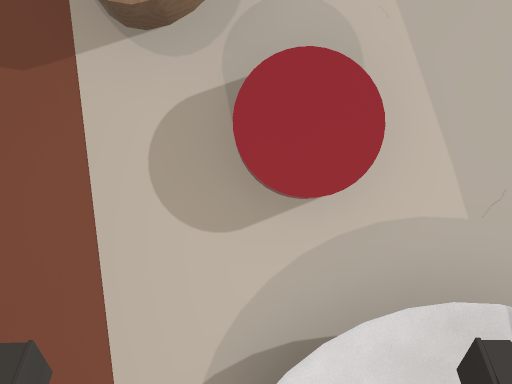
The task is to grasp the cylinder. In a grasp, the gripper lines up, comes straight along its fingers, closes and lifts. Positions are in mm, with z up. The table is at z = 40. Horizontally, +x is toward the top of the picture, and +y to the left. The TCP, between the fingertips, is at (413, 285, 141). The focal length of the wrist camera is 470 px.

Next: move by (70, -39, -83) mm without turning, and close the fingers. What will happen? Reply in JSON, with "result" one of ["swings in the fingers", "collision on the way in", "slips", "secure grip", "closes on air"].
{"result": "secure grip"}
